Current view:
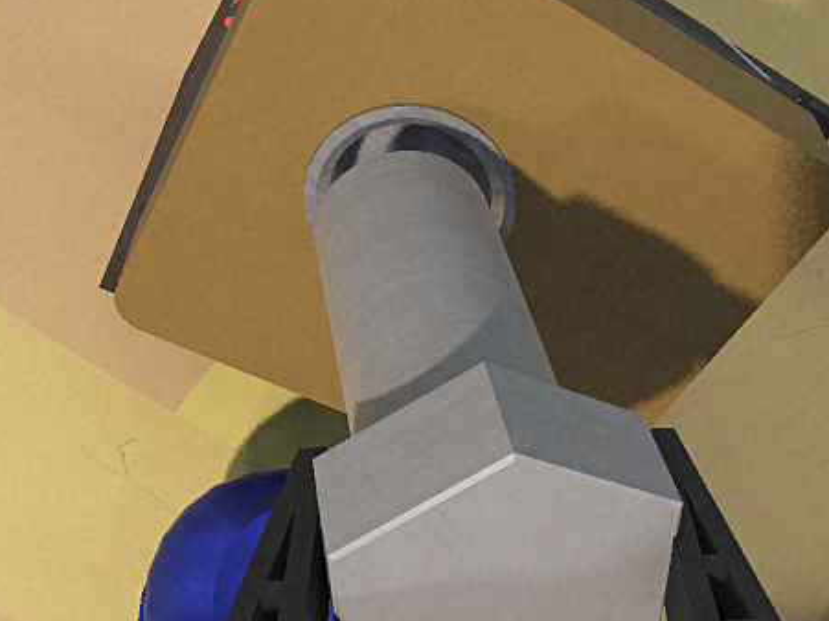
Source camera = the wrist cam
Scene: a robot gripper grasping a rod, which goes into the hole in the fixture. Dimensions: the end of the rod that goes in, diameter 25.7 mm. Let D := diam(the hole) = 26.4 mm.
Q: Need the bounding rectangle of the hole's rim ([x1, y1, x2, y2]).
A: [328, 130, 491, 272]

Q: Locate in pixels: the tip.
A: [403, 230]

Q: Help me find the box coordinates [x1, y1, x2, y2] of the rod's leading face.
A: [314, 151, 488, 302]

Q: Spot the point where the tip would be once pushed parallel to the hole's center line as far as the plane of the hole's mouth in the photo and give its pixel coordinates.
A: [405, 165]

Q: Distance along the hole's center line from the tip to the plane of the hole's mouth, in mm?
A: 19.1 mm

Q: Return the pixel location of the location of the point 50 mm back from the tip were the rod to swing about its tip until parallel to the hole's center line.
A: [396, 466]

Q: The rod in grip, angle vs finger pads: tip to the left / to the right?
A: left

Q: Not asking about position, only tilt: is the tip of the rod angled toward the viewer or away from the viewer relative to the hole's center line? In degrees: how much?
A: 0°

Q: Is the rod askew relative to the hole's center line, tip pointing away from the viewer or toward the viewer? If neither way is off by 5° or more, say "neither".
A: neither

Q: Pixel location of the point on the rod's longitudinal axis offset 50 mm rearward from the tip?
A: [470, 466]

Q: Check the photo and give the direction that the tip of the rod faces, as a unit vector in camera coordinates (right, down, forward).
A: [-0.24, -0.68, 0.70]

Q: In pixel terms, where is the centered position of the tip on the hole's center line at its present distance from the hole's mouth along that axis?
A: [409, 271]

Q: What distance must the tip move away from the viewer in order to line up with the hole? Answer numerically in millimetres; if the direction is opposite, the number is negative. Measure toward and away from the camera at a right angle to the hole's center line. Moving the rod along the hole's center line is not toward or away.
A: 7.0

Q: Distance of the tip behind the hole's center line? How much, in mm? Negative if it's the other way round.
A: -7.0

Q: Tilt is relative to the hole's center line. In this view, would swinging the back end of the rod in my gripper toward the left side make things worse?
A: No

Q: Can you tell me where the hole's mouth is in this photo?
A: [410, 204]
